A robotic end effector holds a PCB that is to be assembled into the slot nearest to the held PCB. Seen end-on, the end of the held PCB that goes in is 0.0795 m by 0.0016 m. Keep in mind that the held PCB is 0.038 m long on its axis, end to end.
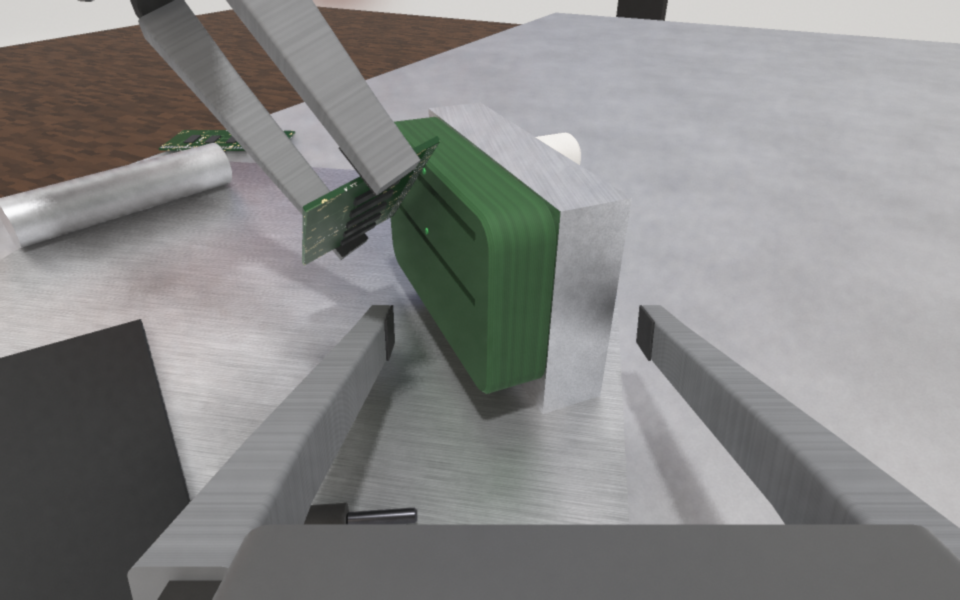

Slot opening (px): [425, 183]
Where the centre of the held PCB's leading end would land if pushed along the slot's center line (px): [423, 181]
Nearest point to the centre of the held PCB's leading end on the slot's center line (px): [413, 185]
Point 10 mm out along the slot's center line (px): [394, 188]
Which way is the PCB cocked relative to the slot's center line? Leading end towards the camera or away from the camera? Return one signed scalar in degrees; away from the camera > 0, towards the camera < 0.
+3
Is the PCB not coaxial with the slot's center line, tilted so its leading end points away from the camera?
Yes
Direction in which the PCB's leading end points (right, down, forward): [0.81, -0.51, 0.29]
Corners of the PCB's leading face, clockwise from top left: [436, 137], [439, 143], [394, 214], [392, 210]
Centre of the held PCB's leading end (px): [411, 183]
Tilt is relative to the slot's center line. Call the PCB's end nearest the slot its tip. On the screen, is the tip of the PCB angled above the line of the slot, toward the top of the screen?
Yes
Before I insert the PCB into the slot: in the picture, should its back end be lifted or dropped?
Lifted
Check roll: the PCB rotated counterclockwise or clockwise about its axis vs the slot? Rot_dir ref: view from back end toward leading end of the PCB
Counterclockwise
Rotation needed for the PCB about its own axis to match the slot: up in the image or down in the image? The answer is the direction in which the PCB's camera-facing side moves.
Down
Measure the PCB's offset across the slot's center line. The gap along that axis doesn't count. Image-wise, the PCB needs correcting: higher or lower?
Lower
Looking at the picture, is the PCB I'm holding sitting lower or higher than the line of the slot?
higher
